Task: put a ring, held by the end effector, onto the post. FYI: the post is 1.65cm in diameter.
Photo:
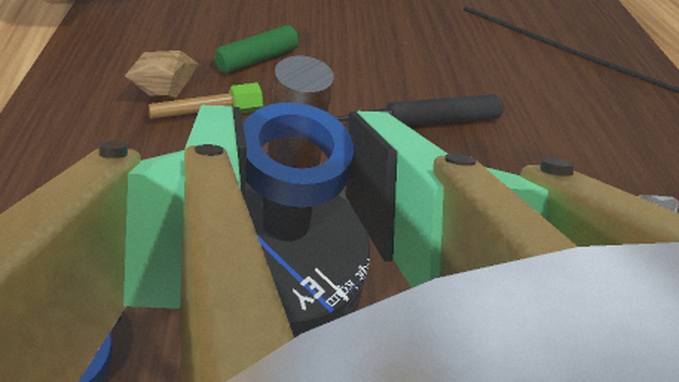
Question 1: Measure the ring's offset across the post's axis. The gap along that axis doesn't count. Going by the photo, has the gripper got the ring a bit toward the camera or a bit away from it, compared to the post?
A bit toward the camera, 34.9 mm.

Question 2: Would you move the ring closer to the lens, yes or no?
No
